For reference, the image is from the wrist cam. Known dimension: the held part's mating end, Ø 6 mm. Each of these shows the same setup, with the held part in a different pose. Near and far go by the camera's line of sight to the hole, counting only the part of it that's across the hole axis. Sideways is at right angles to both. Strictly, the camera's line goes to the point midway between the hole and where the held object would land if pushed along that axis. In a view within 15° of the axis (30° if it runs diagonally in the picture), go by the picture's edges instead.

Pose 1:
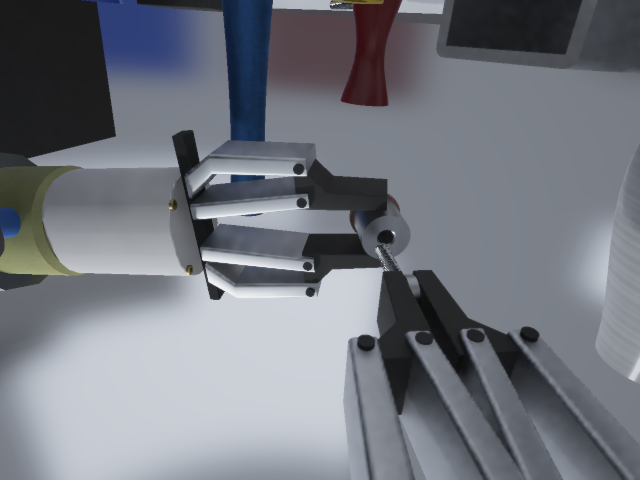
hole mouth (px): x=386, y=238

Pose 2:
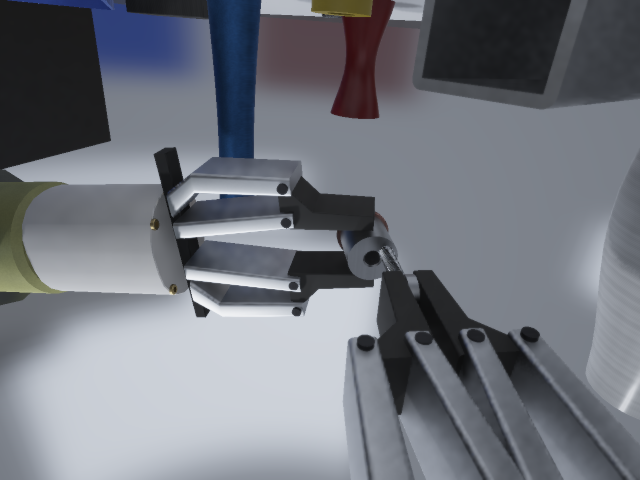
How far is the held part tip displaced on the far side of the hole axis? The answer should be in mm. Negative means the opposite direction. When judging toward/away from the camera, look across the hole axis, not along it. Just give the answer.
-2
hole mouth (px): x=372, y=258

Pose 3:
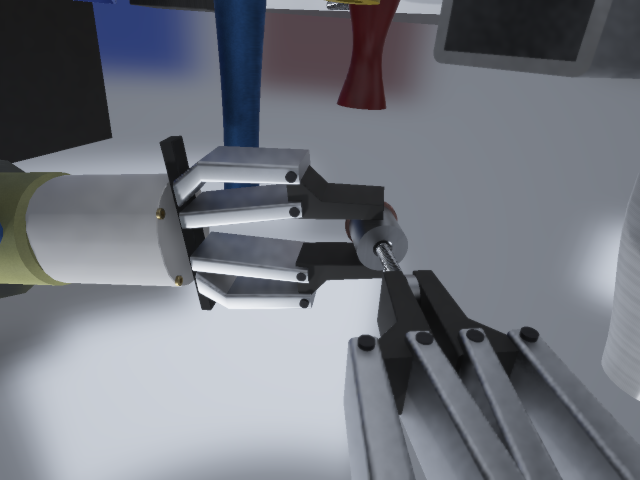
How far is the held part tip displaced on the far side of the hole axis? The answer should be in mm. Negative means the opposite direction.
0
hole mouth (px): x=382, y=248

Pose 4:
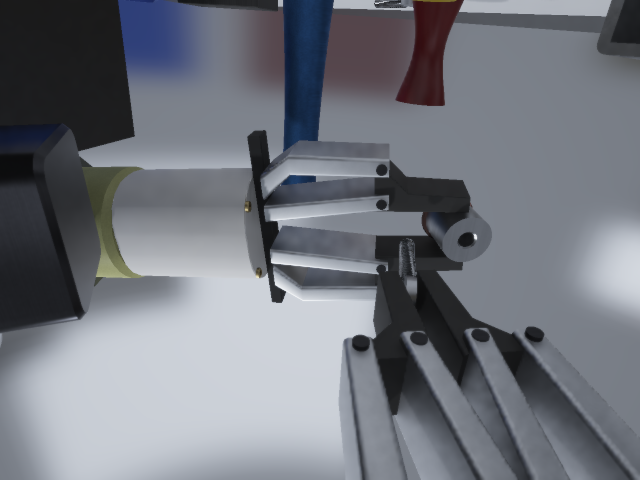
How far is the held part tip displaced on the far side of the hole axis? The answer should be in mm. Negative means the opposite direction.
-18
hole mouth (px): x=467, y=240

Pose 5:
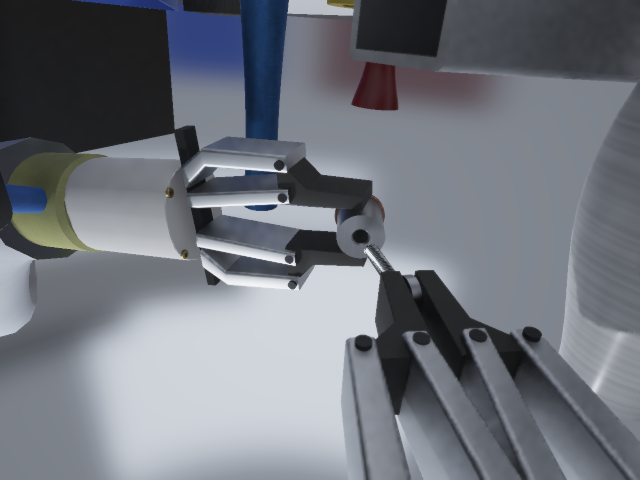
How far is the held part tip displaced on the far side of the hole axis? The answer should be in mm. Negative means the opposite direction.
-1
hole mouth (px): x=360, y=237

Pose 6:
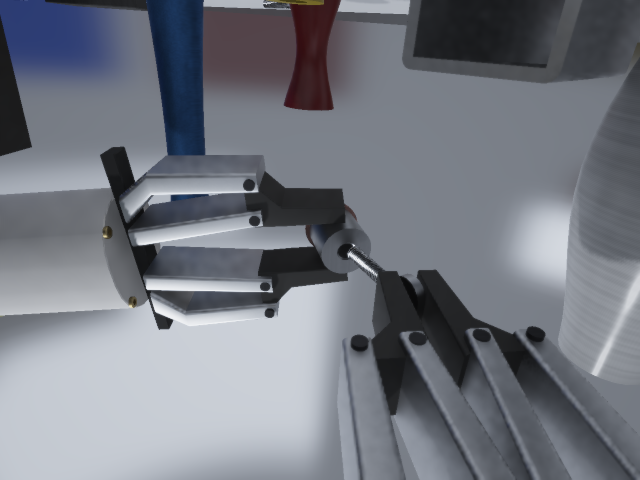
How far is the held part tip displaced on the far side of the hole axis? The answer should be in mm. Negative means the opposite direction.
0
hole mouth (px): x=346, y=251

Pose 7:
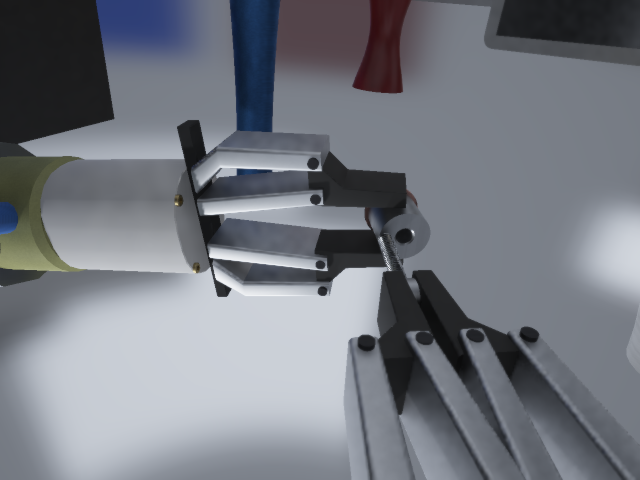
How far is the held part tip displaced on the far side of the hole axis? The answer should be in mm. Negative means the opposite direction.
-4
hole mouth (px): x=404, y=237

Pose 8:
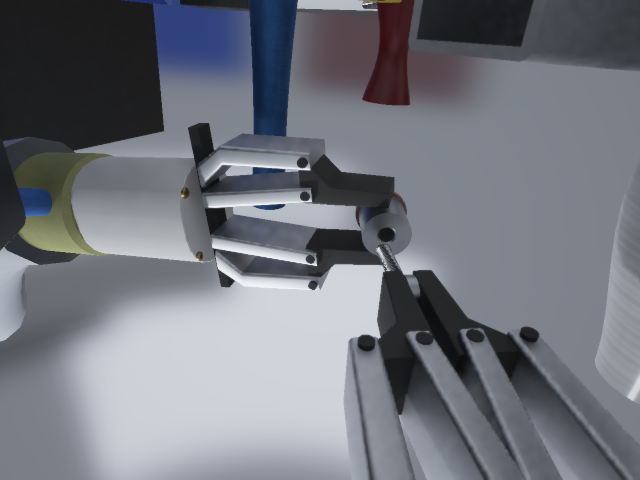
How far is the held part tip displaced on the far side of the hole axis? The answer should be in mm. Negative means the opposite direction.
+1
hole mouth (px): x=386, y=235
